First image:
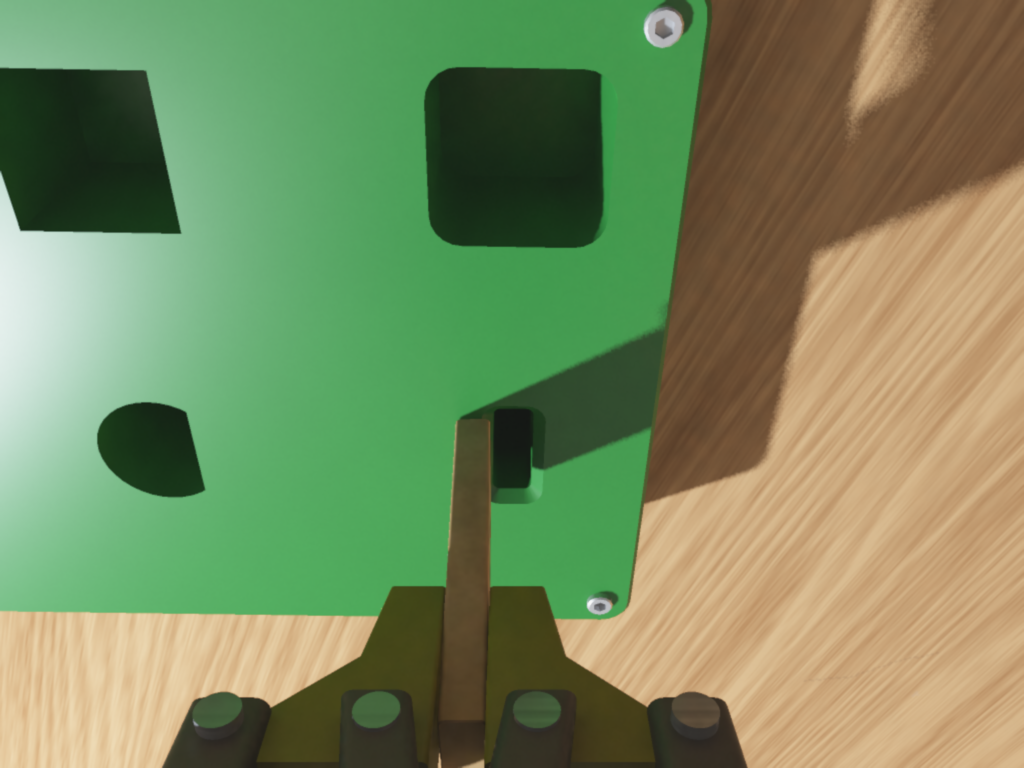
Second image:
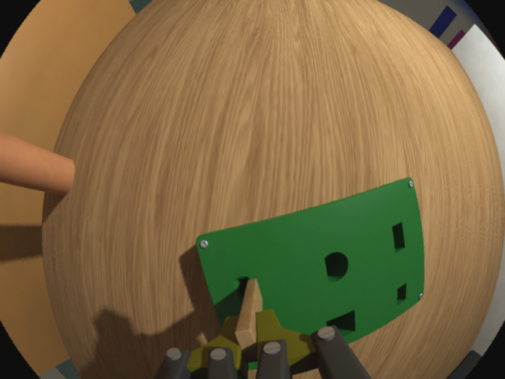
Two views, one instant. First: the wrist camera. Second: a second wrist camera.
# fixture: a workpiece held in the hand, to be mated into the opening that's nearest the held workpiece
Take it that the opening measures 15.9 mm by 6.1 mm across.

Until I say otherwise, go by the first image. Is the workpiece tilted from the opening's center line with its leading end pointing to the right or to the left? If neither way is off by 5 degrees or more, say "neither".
neither

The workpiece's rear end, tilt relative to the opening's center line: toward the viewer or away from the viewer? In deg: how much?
Away, 0.5 degrees

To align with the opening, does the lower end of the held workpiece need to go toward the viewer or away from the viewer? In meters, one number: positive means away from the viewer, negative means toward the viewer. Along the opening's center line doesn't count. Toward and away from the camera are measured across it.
0.0000

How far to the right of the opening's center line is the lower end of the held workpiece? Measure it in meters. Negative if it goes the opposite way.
-0.0058
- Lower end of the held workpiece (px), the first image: [474, 456]
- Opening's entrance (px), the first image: [512, 457]
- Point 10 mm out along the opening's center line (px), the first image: [512, 502]
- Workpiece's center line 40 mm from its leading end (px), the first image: [466, 684]
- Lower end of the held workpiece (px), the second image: [255, 290]
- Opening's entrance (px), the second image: [245, 292]
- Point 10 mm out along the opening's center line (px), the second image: [243, 299]
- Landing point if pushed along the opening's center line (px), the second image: [255, 290]
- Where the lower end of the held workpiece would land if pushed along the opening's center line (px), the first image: [474, 455]

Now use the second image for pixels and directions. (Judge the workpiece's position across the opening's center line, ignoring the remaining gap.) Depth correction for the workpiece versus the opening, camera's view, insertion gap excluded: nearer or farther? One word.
farther

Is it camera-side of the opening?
Yes.

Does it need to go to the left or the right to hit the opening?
left

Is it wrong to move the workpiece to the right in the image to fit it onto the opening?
Yes
